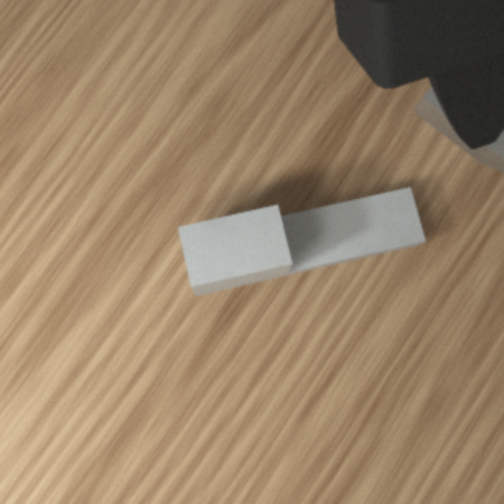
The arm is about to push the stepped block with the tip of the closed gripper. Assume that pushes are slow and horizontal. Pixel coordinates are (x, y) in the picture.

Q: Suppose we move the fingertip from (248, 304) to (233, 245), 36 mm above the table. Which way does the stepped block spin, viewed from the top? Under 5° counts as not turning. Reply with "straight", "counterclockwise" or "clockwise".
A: clockwise
